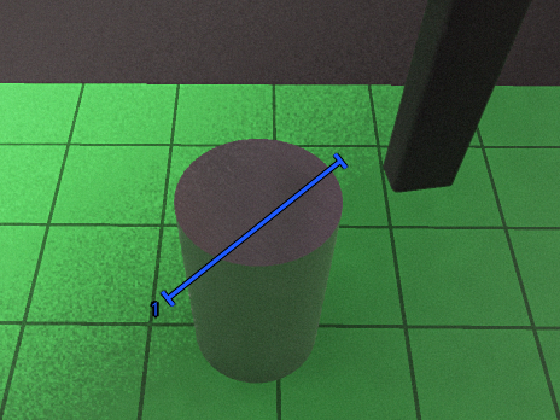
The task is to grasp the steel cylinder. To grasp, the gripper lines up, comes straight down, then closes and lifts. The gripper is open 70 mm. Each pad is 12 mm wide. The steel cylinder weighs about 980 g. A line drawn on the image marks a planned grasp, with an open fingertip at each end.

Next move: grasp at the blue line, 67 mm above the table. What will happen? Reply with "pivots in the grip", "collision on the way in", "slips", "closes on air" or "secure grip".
secure grip
